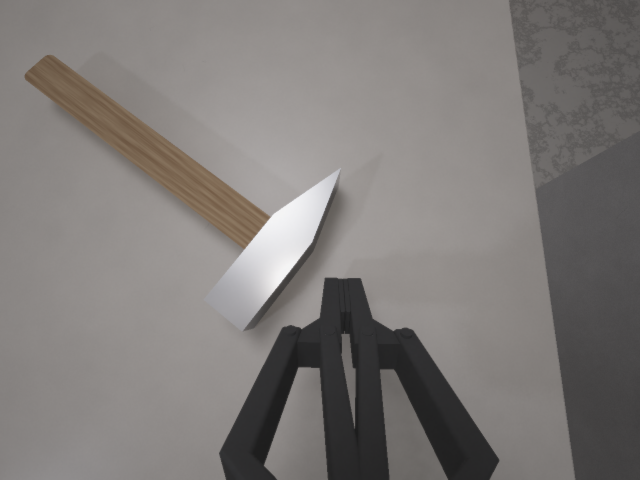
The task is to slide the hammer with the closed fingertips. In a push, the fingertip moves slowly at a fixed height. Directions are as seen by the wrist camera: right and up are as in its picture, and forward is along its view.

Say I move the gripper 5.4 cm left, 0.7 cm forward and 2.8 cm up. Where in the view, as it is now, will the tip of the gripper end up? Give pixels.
(242, 236)

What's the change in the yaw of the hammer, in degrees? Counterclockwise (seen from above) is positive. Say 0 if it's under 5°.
0

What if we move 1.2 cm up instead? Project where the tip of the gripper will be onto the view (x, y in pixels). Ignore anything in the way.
(342, 265)

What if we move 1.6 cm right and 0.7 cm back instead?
(374, 291)

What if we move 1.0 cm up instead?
(342, 270)

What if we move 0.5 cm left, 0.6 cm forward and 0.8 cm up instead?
(332, 272)
